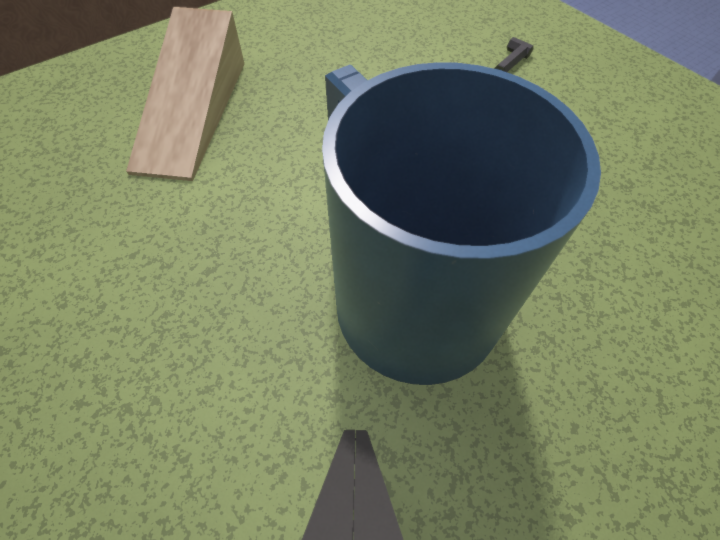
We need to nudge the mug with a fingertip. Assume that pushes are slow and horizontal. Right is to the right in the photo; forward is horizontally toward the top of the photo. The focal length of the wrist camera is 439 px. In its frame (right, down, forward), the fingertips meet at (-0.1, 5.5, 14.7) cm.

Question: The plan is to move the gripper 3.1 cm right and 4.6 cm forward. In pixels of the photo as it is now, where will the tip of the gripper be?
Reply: (435, 311)

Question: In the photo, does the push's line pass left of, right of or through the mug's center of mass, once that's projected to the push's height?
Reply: Right of it

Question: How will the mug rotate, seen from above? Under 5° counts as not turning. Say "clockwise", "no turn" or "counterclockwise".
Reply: counterclockwise

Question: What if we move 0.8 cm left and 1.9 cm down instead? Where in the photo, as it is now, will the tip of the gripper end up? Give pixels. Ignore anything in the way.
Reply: (333, 444)

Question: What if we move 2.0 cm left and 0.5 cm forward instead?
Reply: (296, 417)
